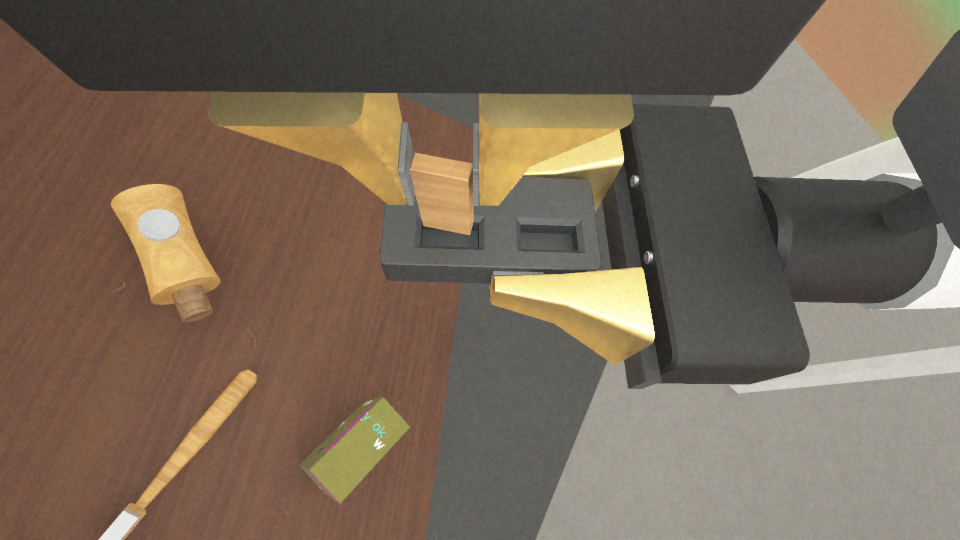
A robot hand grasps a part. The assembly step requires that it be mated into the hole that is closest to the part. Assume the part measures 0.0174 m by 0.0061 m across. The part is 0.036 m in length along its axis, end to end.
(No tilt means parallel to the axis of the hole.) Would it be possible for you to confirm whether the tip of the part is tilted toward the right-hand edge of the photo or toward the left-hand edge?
It is tilted toward the right-hand edge.

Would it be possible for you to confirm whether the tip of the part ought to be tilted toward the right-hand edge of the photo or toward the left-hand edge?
It ought to be tilted toward the left-hand edge.

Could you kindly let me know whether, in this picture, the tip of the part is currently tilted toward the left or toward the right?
The tip is tilted toward the right.

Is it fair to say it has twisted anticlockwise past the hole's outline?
No

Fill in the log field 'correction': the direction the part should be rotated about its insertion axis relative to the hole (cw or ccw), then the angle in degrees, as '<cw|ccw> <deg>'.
ccw 12

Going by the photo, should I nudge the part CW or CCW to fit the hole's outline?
Nudge it 12° CCW.

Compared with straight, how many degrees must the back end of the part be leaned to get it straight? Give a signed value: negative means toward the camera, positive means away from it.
+4°

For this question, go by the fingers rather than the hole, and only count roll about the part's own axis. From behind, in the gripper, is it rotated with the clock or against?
with

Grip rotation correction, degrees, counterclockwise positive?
+12°
